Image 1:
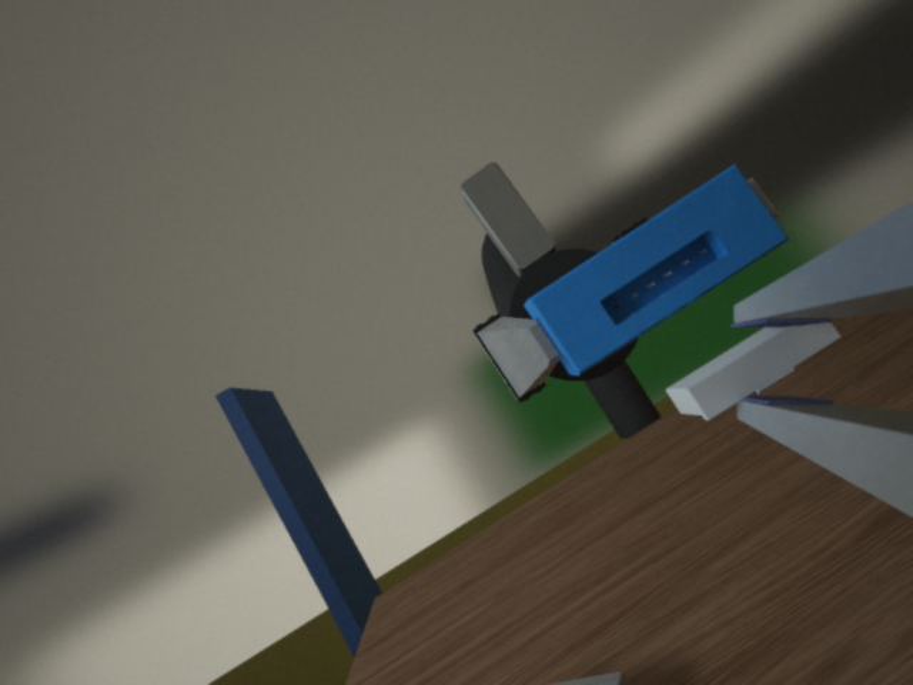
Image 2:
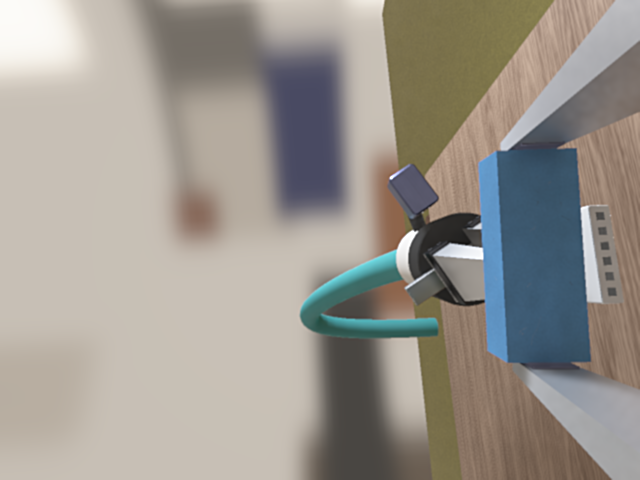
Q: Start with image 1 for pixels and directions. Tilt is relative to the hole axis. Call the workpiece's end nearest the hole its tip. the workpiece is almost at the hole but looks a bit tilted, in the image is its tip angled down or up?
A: its tip is angled down.

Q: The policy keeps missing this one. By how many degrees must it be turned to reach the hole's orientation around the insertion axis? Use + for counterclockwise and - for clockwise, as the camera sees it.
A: 1.5°

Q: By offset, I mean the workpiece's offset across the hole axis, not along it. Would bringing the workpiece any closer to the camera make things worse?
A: No

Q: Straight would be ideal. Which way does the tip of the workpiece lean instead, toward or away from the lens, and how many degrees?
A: Toward the lens, 3.0°

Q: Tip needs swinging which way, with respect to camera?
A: Away from the camera.

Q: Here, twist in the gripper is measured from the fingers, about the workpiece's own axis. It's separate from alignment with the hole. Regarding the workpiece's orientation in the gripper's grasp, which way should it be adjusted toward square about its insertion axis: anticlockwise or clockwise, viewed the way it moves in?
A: Clockwise

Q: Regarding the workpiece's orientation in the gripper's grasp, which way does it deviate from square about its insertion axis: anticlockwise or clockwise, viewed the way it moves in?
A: Anticlockwise

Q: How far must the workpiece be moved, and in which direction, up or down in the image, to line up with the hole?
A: 29.5 mm up

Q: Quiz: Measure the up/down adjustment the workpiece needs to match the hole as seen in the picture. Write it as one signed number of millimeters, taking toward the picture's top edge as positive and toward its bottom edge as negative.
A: +29.5 mm
